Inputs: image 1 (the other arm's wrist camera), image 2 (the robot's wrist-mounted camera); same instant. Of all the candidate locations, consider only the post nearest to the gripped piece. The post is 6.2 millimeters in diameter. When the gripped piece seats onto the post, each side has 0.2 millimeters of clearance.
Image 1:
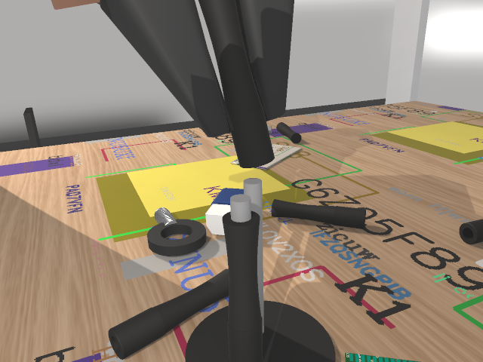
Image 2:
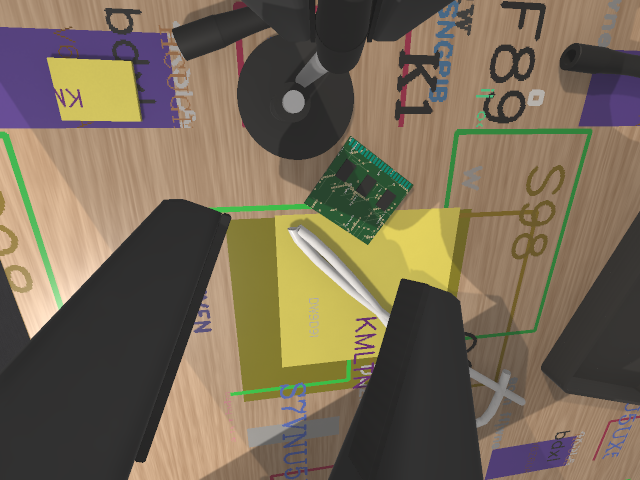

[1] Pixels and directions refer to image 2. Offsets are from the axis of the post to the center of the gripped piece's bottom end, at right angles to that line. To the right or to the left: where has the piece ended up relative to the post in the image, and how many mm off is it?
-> To the right, 2.4 mm
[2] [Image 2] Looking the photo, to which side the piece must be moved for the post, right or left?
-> Left
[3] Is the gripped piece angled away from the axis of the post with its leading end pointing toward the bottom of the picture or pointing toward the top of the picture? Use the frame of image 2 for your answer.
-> Down
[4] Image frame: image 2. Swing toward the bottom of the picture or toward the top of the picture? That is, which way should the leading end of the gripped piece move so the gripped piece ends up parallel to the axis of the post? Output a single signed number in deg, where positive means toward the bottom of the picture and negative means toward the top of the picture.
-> -8
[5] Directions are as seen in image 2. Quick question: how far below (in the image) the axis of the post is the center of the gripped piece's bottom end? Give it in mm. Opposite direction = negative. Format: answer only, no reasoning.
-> -1.1
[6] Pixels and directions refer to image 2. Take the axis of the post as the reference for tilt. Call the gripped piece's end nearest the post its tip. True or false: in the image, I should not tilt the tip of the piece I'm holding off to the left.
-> False
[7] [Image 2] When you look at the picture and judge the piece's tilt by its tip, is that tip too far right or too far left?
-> The tip is too far right.
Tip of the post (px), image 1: (252, 181)
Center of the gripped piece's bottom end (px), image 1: (257, 162)
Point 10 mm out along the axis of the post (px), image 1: (251, 152)
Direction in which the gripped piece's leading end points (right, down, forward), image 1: [0.24, 0.92, 0.30]
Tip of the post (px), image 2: (326, 58)
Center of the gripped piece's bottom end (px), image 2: (339, 50)
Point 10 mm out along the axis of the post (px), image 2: (333, 51)
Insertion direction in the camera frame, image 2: [-0.16, -0.35, 0.92]
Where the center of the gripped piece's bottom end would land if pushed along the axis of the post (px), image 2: (334, 53)
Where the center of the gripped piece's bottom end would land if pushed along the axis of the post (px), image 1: (257, 178)
